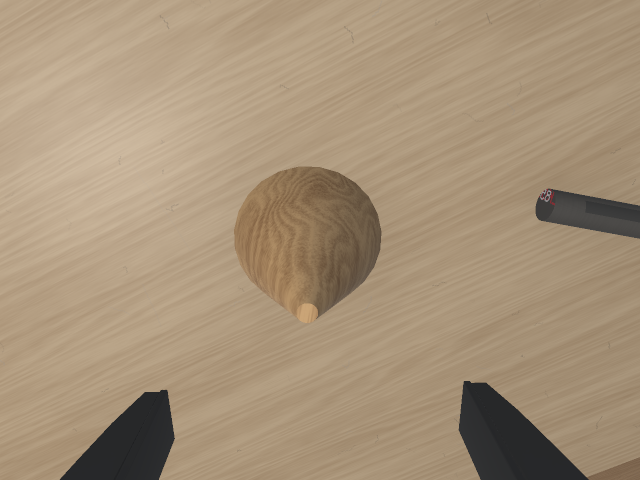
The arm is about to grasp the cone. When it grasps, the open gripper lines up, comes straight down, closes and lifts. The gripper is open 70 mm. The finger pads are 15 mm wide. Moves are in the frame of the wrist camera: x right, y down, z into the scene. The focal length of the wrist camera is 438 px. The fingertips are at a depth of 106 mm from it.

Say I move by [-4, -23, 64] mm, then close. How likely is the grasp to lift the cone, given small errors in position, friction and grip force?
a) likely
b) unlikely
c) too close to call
a
